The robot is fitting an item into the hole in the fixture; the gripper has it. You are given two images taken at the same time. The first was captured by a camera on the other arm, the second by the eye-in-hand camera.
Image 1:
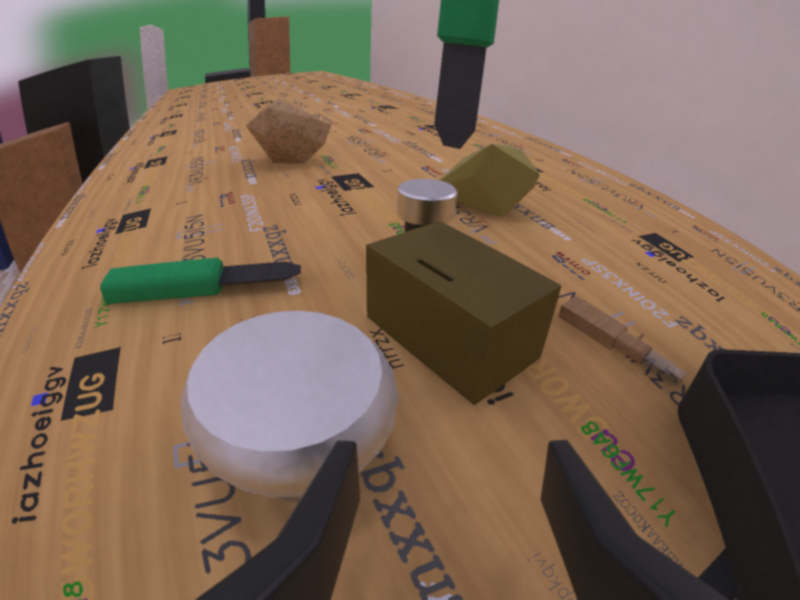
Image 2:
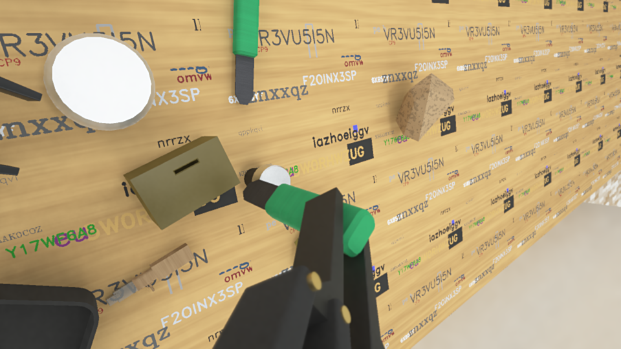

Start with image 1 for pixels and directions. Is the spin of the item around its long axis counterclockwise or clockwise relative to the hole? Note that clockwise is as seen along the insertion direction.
counterclockwise

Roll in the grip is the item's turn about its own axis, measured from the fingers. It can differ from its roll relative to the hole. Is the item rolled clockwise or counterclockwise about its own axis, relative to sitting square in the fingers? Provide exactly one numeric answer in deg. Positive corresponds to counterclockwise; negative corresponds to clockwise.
+10

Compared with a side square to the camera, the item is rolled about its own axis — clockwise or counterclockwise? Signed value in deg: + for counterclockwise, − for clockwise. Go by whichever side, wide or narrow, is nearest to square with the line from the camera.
-20

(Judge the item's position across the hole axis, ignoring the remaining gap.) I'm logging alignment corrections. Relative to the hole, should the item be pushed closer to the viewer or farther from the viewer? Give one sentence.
It should be pushed closer to the viewer.

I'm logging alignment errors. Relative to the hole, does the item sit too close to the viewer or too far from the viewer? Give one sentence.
It sits too far from the viewer.

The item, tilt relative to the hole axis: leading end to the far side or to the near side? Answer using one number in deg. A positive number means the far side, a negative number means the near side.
-3
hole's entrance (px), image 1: (434, 268)
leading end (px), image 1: (451, 147)
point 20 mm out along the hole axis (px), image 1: (439, 216)
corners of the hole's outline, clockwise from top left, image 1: (415, 259), (421, 257), (454, 278), (449, 280)
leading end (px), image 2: (246, 187)
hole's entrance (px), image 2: (186, 166)
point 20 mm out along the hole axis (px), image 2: (195, 168)
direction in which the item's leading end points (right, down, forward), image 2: [-0.61, -0.15, 0.78]
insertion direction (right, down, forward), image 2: [-0.59, -0.09, 0.81]
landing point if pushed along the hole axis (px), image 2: (225, 181)
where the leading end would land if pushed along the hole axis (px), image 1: (444, 233)
